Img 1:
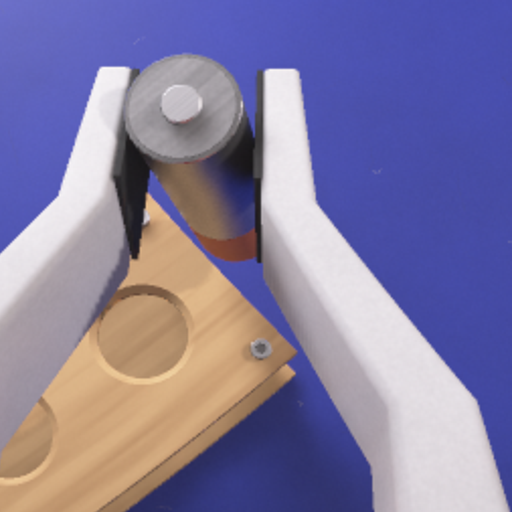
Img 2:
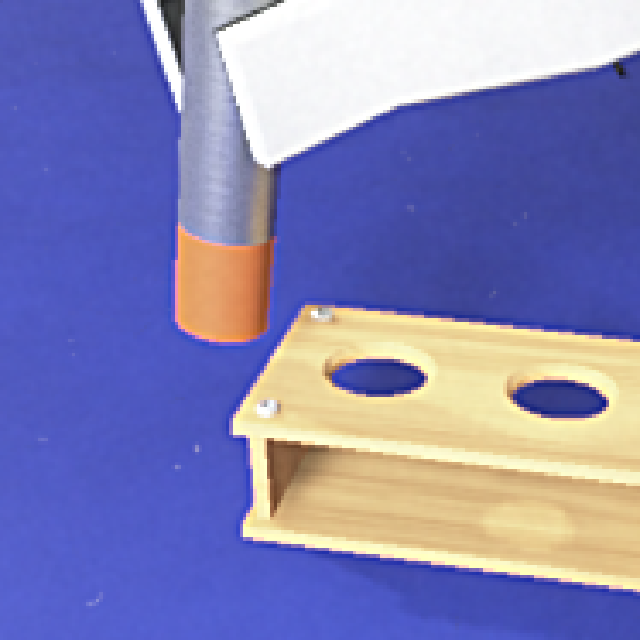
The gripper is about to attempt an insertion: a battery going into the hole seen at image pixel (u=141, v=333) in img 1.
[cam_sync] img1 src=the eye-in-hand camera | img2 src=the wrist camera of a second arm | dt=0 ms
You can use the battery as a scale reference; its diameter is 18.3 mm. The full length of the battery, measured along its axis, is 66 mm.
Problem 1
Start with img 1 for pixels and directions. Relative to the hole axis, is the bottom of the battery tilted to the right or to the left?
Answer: Right
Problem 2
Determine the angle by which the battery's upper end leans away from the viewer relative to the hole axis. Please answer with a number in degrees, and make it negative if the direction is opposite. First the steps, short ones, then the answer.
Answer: Bottom at (236, 222)
50 mm back along its center line: (198, 142)
If it were straight, that would be at (224, 112)
The difference has a component of 20.3 px toward the viewer
At about 5.25 px/mm, that's 20.3 / 5.25 = 3.9 mm
Its upper end leans asin(3.9 / 50) = 4° that way, so its bottom points away from the viewer
Answer: -4
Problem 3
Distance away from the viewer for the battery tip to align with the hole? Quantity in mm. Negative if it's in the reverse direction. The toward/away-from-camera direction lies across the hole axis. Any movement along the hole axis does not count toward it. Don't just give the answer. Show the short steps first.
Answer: Img 1: bottom at (236, 222), hole at (141, 333)
Img 2: bottom at (222, 321), hole at (379, 368)
Let g be the gap along the axis, d the offset away from img 1's camera, and s the offset to the right in img 1
s ≈ 26.9 mm
In img 1 it looks 11.5 mm out along the axis: 0.28 g + 0.93 d - 0.23 s = 11.5
In img 2 it looks 9.1 mm out along the axis: 0.88 g - 0.37 d + 0.29 s = 9.1
Solving: g = 8.4 mm, d = 16.5 mm
Answer: -16.5
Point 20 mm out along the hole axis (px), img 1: (127, 308)
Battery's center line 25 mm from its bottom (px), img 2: (228, 200)
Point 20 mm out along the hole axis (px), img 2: (378, 275)
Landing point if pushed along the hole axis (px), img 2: (225, 360)
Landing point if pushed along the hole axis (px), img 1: (238, 235)
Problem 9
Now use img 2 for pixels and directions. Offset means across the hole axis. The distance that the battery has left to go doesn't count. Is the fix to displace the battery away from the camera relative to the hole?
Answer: No
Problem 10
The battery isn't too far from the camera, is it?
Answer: Yes, it is.
